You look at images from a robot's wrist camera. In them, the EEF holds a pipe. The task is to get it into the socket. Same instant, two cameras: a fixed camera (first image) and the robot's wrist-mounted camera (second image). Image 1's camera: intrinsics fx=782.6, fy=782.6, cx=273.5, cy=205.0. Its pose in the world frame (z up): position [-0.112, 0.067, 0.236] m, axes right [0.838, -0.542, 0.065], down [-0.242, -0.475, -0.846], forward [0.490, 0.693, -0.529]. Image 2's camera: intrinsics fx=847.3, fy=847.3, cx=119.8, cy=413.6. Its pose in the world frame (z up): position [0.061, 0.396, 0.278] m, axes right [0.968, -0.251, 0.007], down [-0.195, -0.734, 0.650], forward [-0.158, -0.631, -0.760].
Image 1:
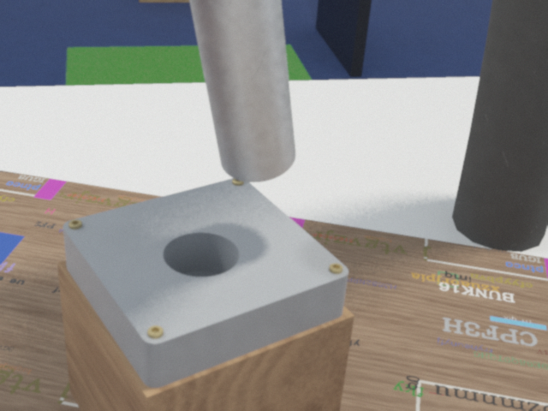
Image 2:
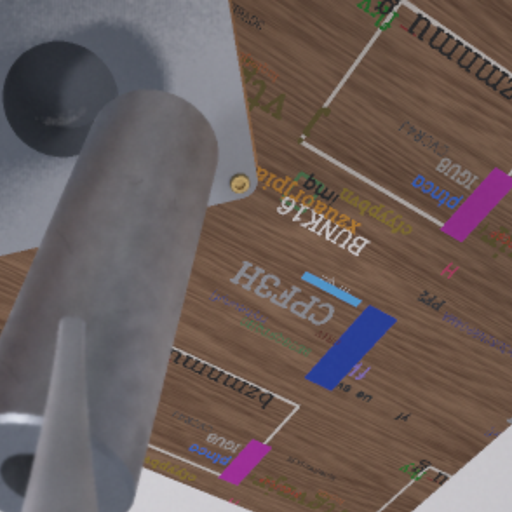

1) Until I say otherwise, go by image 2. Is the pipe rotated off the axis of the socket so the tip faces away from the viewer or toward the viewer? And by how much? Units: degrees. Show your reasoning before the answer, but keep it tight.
If it were straight, the pipe would be seen about 23° from end-on
It's seen about 34° from end-on
Its rear end leans 34 - 23 = 11° away from the viewer, so its tip points toward the viewer
Answer: toward, 11°

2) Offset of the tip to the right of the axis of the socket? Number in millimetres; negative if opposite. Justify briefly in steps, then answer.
Tip at [153, 151], socket at [60, 101]
Gap along the axis ≈ 43.8 mm
Pushed straight in, it lands at [147, 87]
Its miss has a component of 86.5 px to the right
Scale that way ≈ 3.5 px/mm
Offset = 86.5 / 3.5 = 24.7 mm
Answer: 24.7

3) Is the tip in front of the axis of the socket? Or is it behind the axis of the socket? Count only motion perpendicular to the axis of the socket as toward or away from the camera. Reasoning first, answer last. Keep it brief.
Image 2: tip at [153, 151], socket at [60, 101]
Image 1: tip at [258, 156], socket at [201, 253]
Let g be the gap along the axis, d the offset away from image 2's camera, and s the offset to the right in image 2
s ≈ 24.7 mm
In image 2 it looks 7.8 mm out along the axis: 0.35 g + 0.93 d - 0.13 s = 7.8
In image 1 it looks 41.5 mm out along the axis: 0.81 g - 0.57 d + 0.13 s = 41.5
Solving: g = 44.0 mm, d = -4.7 mm
Answer: in front

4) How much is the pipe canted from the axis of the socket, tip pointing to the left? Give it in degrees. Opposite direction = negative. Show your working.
Tip at [153, 151]
50 mm back along its center line: [108, 284]
If it were straight, that would be at [162, 254]
The difference has a component of 52.2 px to the left
At about 4.89 px/mm, that's 52.2 / 4.89 = 10.7 mm
Its rear end leans asin(10.7 / 50) = 12° that way, so its tip points to the right
Answer: -12

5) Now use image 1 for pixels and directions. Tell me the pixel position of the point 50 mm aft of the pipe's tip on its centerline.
[243, 57]

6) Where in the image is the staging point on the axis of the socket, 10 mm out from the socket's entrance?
[201, 235]

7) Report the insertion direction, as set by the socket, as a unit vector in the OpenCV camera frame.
[-0.06, 0.85, 0.53]

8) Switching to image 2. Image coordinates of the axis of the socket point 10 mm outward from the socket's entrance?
[59, 115]

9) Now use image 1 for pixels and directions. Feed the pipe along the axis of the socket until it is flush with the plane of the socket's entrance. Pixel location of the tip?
[252, 241]

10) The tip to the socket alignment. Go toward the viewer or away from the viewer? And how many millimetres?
toward, 11.1 mm

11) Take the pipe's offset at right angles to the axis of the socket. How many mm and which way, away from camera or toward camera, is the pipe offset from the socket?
11.1 mm away from the camera.
